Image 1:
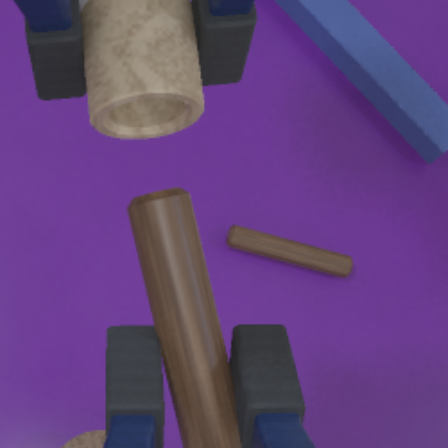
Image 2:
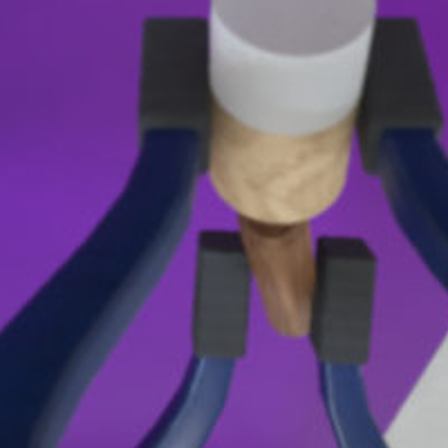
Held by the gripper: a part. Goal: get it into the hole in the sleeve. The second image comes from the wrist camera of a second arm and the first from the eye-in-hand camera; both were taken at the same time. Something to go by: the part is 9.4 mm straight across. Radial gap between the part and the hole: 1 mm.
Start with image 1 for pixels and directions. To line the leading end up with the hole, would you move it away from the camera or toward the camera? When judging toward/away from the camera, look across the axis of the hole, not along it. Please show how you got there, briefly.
Image 1: leading end at (156,192), hole at (147,117)
Image 2: leading end at (271,212), hole at (276,165)
Let g be the gap along the axis, d the offset away from image 1's camera, and s the offset to the right in image 1
s ≈ 0.1 mm
In image 1 it looks 10.7 mm out along the axis: 0.92 g + 0.39 d = 10.7
In image 2 it looks 6.1 mm out along the axis: 0.59 g - 0.8 d - 0.05 s = 6.1
Solving: g = 11.3 mm, d = 0.7 mm
Answer: toward
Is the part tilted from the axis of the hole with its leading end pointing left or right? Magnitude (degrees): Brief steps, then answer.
Leading end at (156,192)
30 mm back along its center line: (203,393)
If it were straight, that would be at (179,401)
The difference has a component of 25.2 px right
At about 7.09 px/mm, that's 25.2 / 7.09 = 3.6 mm
Its rear end leans asin(3.6 / 30) = 7° that way, so its leading end points left
Answer: 7 degrees left
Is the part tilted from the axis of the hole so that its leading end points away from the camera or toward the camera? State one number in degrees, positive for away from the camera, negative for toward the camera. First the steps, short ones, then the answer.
If it were straight, the part would be seen about 72° from end-on
It's seen about 87° from end-on
Its rear end leans 87 - 72 = 15° away from the camera, so its leading end points toward the camera
Answer: -15
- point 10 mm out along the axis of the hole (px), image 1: (154,182)
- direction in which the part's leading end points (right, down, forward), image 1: [-0.23, -0.97, -0.05]
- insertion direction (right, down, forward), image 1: [-0.10, -0.97, 0.21]
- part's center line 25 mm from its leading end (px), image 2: (283,267)
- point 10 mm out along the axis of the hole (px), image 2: (271,212)
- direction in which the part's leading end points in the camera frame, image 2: [-0.14, -0.52, -0.84]
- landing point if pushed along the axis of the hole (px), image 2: (277,160)
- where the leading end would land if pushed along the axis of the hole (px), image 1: (148,119)
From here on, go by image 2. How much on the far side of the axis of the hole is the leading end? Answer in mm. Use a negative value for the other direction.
+0.8
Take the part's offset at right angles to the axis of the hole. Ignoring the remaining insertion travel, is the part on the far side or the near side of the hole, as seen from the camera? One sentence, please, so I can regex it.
It is on the far side.
